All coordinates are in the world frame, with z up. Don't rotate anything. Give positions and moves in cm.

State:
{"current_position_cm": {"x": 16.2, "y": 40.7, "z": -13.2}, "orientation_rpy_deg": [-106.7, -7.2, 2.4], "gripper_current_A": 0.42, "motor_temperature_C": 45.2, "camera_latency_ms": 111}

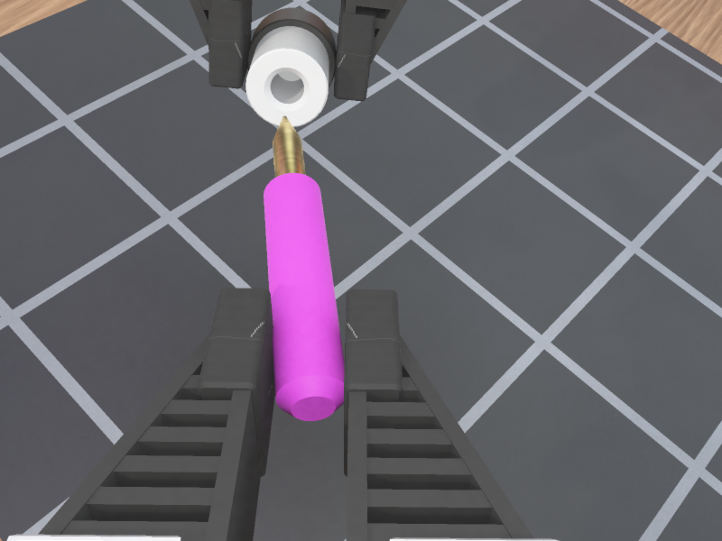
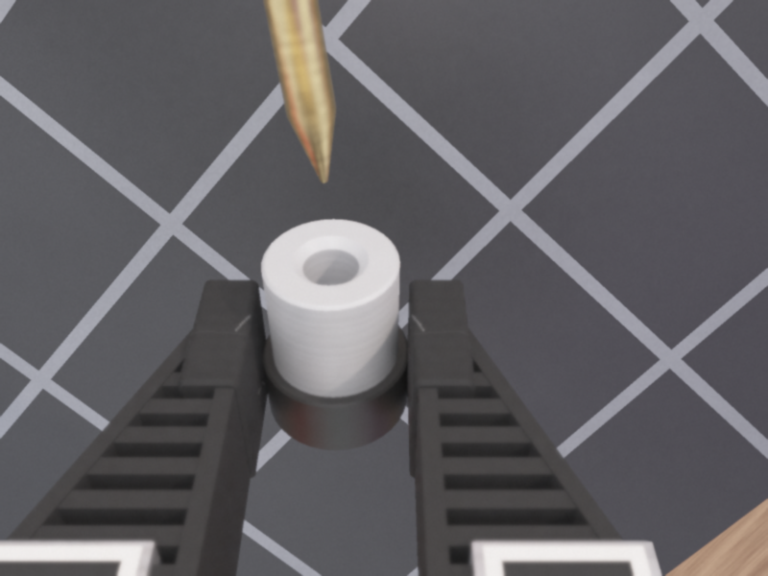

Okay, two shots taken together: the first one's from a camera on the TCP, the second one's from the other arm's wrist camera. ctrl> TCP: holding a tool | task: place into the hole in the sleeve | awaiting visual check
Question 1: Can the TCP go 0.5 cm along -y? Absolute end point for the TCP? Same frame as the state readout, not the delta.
{"x": 16.2, "y": 40.2, "z": -13.2}
